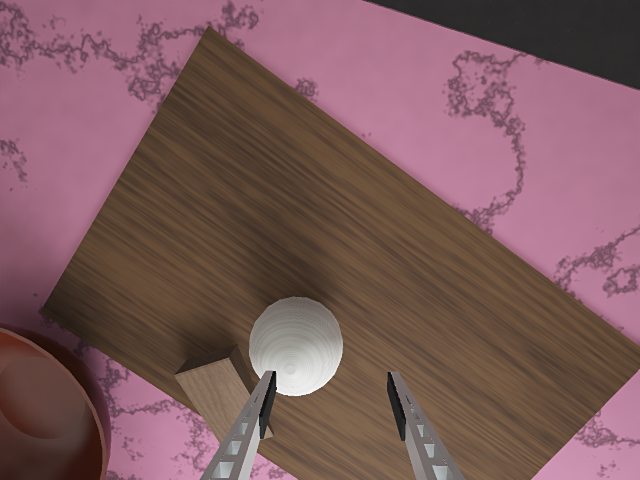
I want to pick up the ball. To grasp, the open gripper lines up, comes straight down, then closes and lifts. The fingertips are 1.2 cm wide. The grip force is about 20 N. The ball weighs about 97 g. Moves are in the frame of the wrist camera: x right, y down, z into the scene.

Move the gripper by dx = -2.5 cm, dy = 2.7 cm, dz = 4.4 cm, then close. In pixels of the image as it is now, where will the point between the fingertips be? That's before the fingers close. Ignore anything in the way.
(293, 390)

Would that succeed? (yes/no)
no
